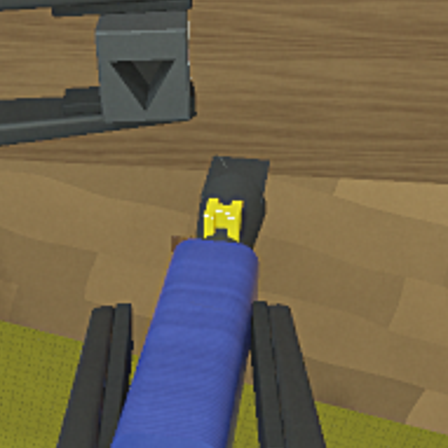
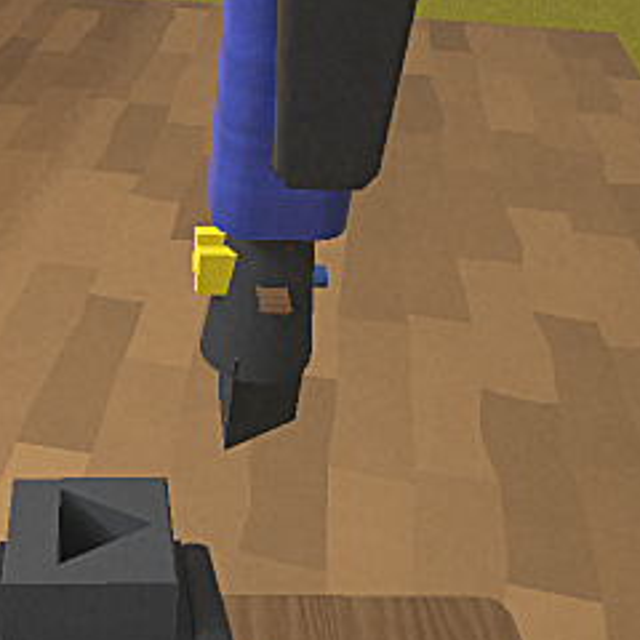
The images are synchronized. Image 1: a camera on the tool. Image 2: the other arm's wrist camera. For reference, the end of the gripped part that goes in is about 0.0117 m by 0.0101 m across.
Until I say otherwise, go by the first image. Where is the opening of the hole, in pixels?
[143, 77]
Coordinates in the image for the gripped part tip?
[241, 171]
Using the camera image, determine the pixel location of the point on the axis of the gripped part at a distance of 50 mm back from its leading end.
[200, 339]
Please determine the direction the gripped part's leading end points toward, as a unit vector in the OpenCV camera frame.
[0.14, -0.39, 0.91]
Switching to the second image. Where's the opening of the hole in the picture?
[90, 524]
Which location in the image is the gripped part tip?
[245, 420]
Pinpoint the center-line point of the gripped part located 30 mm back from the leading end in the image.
[269, 242]
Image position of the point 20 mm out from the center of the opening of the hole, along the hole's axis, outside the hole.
[89, 383]
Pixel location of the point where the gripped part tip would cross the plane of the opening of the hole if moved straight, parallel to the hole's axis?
[244, 426]
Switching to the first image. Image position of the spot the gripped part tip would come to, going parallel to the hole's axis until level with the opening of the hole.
[241, 168]
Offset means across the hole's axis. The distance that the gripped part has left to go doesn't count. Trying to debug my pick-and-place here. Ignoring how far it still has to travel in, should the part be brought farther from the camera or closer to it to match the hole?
Closer
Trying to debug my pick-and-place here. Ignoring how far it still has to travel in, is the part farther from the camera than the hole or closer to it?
Farther
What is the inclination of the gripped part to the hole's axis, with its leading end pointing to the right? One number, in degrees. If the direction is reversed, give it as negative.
10
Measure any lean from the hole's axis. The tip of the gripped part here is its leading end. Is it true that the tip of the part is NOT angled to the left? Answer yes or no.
yes
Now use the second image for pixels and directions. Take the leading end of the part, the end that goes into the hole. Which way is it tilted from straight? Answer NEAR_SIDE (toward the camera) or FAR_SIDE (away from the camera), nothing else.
FAR_SIDE
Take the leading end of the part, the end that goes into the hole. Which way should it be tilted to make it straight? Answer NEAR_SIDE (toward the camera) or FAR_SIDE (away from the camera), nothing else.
NEAR_SIDE
